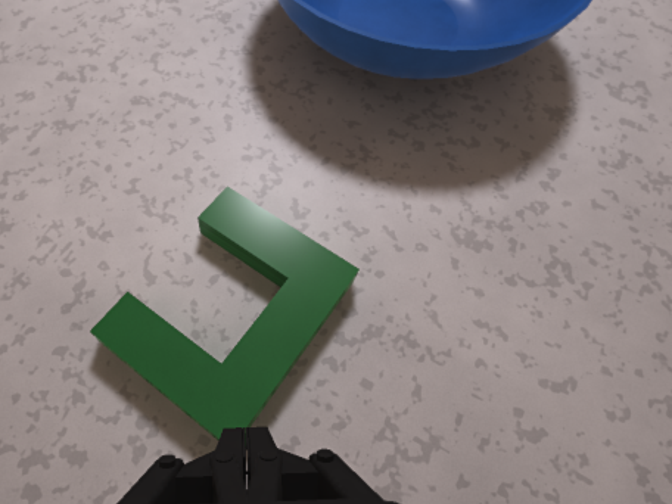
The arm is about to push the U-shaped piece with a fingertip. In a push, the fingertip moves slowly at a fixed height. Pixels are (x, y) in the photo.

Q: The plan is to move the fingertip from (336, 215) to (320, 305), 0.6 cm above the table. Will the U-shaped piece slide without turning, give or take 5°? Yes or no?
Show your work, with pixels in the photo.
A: In the photo, it goes mostly down.
The center of mass is at (240, 313).
The push's line passes right of the center of mass.
Pushing down, right of the center of mass, turns it clockwise.
Answer: No
